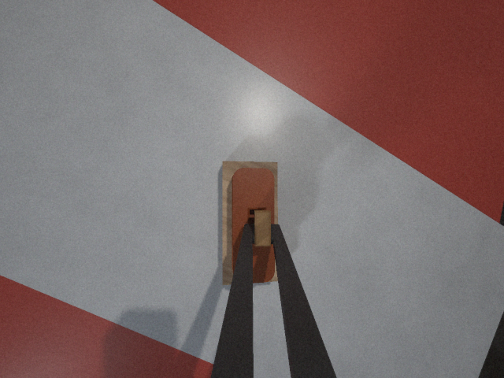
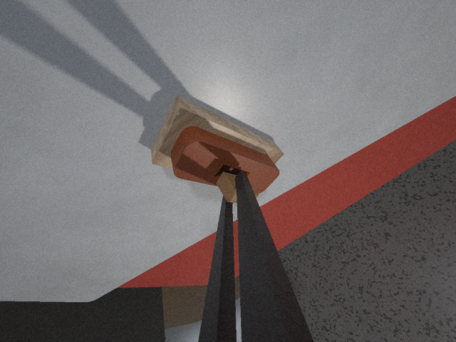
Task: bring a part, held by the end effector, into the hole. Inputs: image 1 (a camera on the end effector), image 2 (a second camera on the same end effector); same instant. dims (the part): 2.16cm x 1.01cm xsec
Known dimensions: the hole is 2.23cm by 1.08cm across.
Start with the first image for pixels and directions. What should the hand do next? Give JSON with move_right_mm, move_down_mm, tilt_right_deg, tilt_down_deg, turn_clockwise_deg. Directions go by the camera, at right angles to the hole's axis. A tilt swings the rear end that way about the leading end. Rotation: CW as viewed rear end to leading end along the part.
{"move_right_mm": -2.8, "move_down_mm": -0.1, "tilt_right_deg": 8, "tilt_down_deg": 3, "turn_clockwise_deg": -1}
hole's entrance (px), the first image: (257, 225)
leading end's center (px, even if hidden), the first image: (261, 225)
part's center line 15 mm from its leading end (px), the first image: (262, 227)
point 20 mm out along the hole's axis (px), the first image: (262, 229)
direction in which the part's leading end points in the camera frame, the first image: [-0.02, 0.07, 1.00]
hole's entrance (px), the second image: (232, 175)
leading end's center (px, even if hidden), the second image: (230, 179)
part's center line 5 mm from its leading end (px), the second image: (233, 183)
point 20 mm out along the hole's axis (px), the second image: (242, 196)
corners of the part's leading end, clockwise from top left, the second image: (222, 172), (243, 177), (237, 185), (217, 181)
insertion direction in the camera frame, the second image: [-0.32, -0.67, 0.67]
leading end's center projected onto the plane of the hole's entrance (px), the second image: (230, 178)
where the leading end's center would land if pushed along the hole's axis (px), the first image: (260, 225)
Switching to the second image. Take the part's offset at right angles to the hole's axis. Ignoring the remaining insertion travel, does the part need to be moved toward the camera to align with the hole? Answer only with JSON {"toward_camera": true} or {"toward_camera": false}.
{"toward_camera": true}
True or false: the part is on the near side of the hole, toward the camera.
False
